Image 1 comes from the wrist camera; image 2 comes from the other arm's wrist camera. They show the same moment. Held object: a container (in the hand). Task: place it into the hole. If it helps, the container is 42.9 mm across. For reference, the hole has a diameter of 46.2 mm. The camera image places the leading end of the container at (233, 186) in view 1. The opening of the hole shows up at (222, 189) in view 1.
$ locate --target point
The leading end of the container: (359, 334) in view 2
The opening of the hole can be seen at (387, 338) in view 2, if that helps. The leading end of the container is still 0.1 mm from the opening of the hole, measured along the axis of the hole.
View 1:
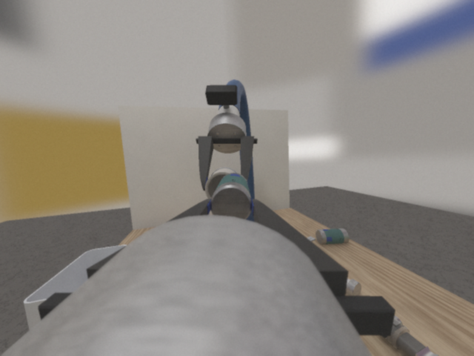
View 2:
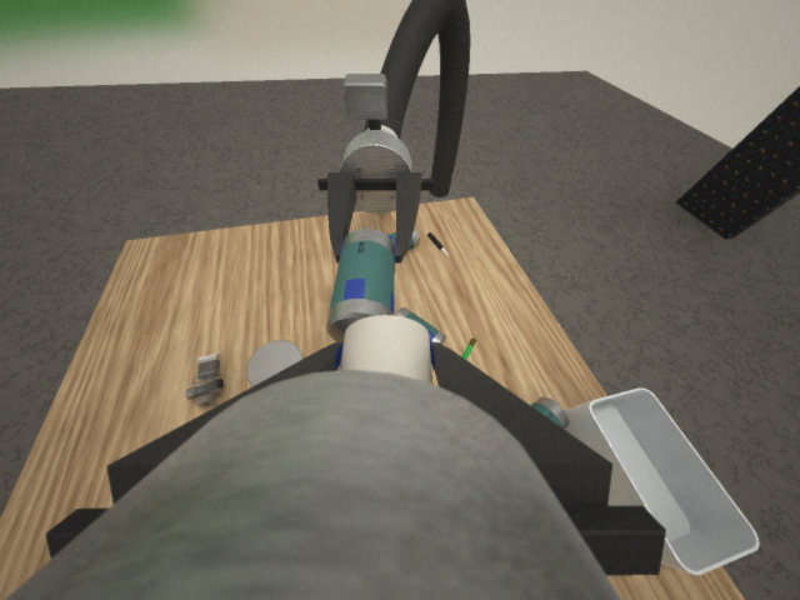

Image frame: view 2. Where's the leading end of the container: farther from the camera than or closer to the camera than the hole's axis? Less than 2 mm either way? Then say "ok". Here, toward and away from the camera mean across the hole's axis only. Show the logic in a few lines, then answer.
View 2: leading end at (359, 334), hole at (387, 338)
View 1: leading end at (233, 186), hole at (222, 189)
Let g be the gap along the axis, d the offset away from view 2's camera, and s the offset to the right in view 2
s ≈ -17.6 mm
In view 2 it looks 2.2 mm out along the axis: 0.88 g - 0.48 d - 0.03 s = 2.2
In view 1 it looks -10.8 mm out along the axis: 0.29 g + 0.84 d + 0.46 s = -10.8
Solving: g = 0.1 mm, d = -3.3 mm
So: Closer
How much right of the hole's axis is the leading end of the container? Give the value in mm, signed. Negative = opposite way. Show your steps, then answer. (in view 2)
Leading end at (359, 334), hole at (387, 338)
Gap along the axis ≈ 0.1 mm
Pushed straight in, it lands at (359, 334)
Its miss has a component of 27.5 px left
Scale that way ≈ 1.56 px/mm
Offset = 27.5 / 1.56 = 17.6 mm
So: -17.6
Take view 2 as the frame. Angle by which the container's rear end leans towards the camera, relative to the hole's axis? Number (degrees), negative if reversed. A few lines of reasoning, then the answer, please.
Leading end at (359, 334)
50 mm back along its center line: (366, 275)
If it were straight, that would be at (366, 275)
The difference has a component of 0.0 px farther from the camera
At about 0.88 px/mm, that's 0.0 / 0.88 = 0.0 mm
Its rear end leans asin(0.0 / 50) = 0° that way
So: 0
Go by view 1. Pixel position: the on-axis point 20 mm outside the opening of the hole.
(221, 193)
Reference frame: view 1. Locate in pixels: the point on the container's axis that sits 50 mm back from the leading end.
(232, 196)
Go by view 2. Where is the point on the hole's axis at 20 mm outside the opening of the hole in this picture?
(388, 312)
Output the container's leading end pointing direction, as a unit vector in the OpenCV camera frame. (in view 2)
[0.00, 0.78, -0.62]
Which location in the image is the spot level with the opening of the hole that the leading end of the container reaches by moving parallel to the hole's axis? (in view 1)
(233, 186)
